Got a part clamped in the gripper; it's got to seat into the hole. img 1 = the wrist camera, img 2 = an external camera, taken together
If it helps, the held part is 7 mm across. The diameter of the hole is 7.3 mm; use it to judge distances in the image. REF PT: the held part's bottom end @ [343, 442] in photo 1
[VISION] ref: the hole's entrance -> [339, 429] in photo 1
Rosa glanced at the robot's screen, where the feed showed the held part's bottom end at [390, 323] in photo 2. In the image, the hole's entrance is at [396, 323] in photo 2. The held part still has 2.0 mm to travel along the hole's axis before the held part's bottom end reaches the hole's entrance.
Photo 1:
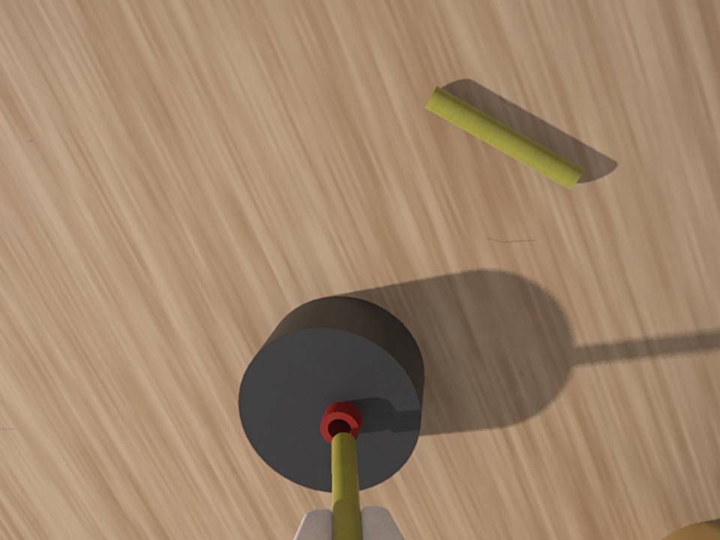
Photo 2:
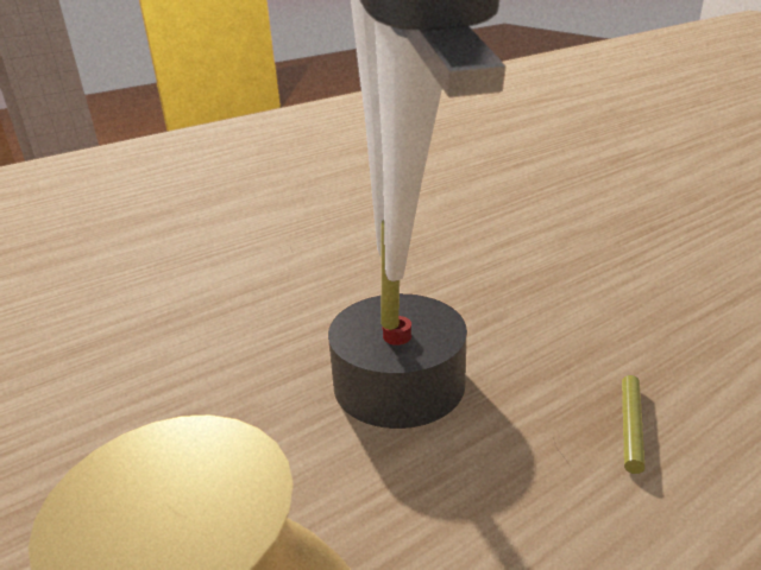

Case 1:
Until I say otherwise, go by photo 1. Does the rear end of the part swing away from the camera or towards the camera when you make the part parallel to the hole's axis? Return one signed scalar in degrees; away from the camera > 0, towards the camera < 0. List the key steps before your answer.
Leading end at [343, 442]
30 mm back along its center line: [346, 513]
If it were straight, that would be at [322, 513]
The difference has a component of 5.6 px towards the camera
At about 3.31 px/mm, that's 5.6 / 3.31 = 1.7 mm
Its rear end leans asin(1.7 / 30) = 3° that way, so its leading end points away from the camera
=> 3

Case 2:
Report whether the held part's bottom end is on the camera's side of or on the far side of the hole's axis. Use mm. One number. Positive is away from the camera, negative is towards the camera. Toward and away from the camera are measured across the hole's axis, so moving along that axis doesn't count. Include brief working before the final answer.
Photo 1: leading end at [343, 442], hole at [339, 429]
Photo 2: leading end at [390, 323], hole at [396, 323]
Let g be the gap along the axis, d the offset away from photo 1's camera, and s the offset to the right in photo 1
s ≈ 2.3 mm
In photo 1 it looks 3.2 mm out along the axis: 0.56 g + 0.83 d - 0.01 s = 3.2
In photo 2 it looks 0.5 mm out along the axis: 0.83 g + 0.04 d - 0.56 s = 0.5
Solving: g = 2.0 mm, d = 2.5 mm
=> 2.5

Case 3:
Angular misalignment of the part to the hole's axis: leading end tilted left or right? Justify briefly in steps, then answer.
Leading end at [343, 442]
30 mm back along its center line: [346, 513]
If it were straight, that would be at [322, 513]
The difference has a component of 23.1 px right
At about 4.08 px/mm, that's 23.1 / 4.08 = 5.7 mm
Its rear end leans asin(5.7 / 30) = 11° that way, so its leading end points left
=> left

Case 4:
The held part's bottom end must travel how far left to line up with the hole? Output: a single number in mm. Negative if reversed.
2.3
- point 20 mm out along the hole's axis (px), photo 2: [395, 281]
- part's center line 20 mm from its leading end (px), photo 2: [390, 285]
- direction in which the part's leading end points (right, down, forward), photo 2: [0.00, 0.74, 0.67]
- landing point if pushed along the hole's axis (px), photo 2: [390, 327]
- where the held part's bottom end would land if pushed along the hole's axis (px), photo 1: [344, 439]
